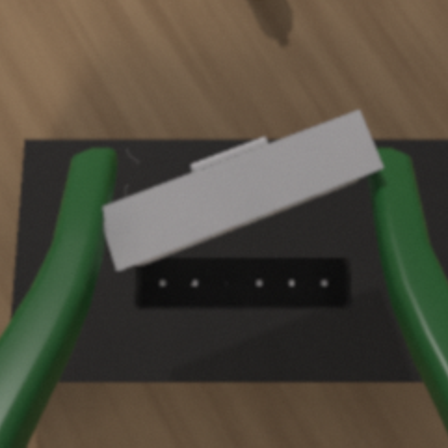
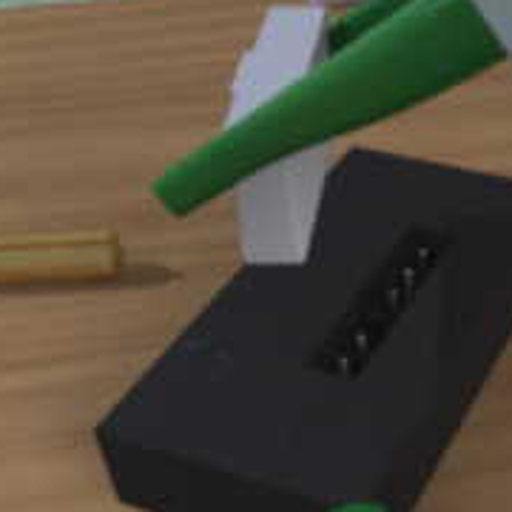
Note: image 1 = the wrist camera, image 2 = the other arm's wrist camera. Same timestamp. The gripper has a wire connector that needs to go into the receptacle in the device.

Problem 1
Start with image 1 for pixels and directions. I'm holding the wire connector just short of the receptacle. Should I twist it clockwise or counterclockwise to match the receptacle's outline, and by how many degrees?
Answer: Clockwise, 20 degrees.

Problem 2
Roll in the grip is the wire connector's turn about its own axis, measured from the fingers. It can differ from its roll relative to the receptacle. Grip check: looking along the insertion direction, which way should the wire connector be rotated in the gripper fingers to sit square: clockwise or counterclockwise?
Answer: Clockwise

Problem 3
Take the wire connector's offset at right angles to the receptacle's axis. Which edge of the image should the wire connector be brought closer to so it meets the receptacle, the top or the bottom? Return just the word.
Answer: bottom

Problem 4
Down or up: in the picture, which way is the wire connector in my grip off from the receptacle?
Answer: up

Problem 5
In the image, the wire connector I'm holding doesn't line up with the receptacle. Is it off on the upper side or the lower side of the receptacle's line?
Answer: upper
